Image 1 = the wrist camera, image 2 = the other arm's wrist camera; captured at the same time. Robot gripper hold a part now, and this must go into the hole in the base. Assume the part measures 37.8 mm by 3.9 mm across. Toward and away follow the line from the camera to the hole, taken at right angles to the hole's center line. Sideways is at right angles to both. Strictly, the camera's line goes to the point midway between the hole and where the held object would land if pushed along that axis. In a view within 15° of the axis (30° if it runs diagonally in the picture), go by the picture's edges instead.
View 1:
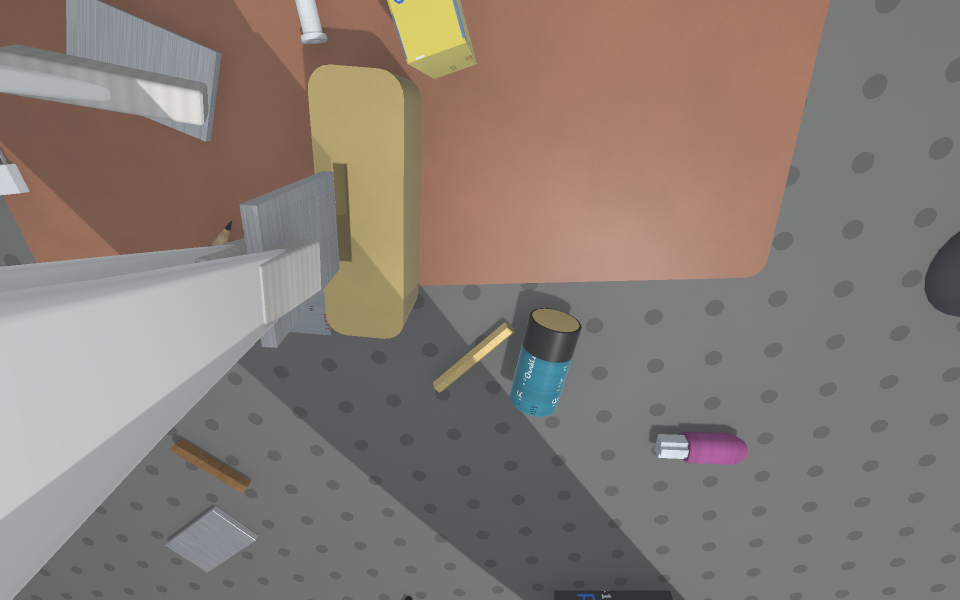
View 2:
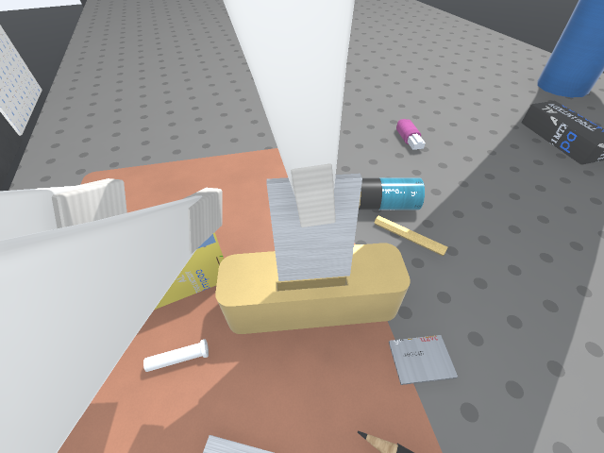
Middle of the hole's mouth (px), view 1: (342, 215)
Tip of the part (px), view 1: (331, 222)
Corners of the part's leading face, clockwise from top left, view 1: (322, 170), (333, 171), (339, 269), (329, 268)
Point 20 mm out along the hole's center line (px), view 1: (321, 227)
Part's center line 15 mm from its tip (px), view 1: (318, 232)
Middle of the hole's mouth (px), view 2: (312, 283)
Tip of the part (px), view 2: (314, 275)
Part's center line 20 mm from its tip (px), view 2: (314, 250)
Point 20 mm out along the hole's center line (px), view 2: (312, 262)
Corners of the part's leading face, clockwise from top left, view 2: (278, 275), (348, 270), (350, 276), (278, 281)
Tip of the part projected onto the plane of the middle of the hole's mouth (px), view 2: (314, 284)
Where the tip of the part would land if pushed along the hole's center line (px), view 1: (339, 217)

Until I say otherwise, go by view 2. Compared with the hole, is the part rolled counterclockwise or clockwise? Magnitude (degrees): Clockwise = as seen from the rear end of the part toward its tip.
0°

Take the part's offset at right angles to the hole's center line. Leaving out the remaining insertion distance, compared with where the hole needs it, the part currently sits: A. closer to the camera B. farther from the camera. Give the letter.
A

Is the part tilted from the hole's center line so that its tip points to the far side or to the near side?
Near side

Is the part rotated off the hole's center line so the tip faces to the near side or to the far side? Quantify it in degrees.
5° to the near side

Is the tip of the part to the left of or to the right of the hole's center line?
Right

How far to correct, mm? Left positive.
1 mm

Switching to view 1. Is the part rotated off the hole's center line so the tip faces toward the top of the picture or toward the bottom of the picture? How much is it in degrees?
3° up

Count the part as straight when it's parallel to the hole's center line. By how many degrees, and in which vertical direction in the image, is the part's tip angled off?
3° up

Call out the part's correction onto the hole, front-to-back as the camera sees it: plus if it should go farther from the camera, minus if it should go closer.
-1 mm

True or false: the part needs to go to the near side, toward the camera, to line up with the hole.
True
